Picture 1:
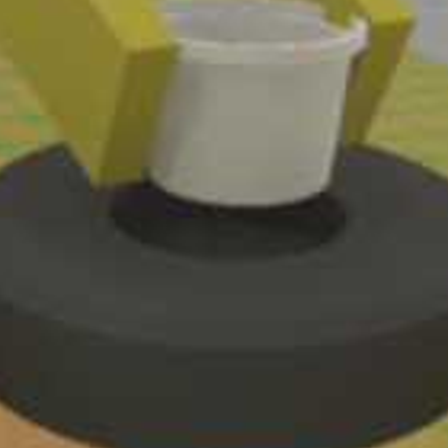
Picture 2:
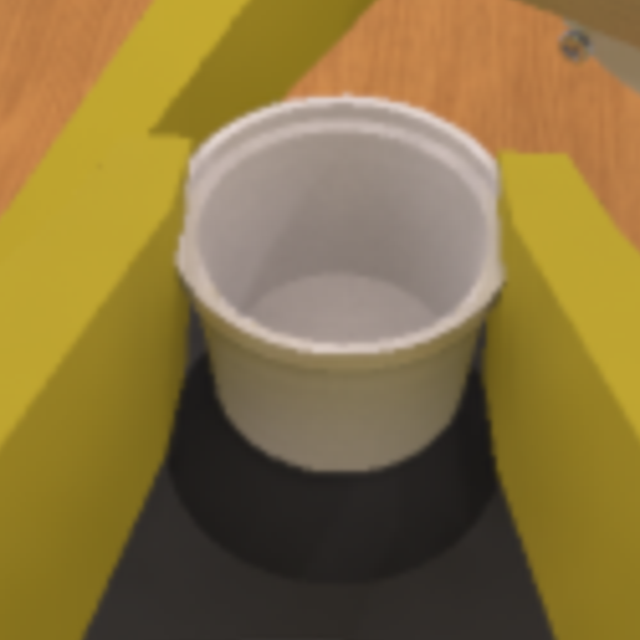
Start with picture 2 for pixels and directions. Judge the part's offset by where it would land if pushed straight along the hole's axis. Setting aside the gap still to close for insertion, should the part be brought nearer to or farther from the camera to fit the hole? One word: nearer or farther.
nearer
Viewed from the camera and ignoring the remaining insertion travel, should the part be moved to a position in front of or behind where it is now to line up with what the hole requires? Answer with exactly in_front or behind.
in_front
